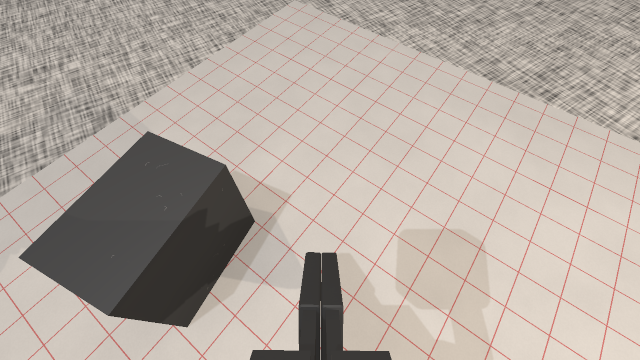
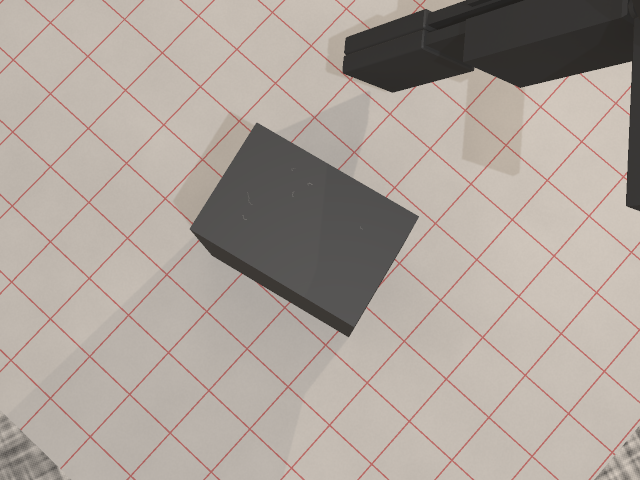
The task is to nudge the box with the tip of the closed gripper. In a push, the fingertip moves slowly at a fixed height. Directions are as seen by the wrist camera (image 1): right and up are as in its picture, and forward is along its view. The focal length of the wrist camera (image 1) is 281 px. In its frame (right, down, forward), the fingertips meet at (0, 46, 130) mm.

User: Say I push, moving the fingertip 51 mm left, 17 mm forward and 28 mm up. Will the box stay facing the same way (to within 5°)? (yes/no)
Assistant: no

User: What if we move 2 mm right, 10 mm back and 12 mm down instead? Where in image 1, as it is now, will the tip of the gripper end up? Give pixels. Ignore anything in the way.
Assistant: (326, 315)

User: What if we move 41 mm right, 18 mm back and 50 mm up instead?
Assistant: (423, 169)

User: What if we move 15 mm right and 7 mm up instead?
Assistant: (353, 264)

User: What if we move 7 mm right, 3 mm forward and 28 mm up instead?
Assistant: (335, 216)
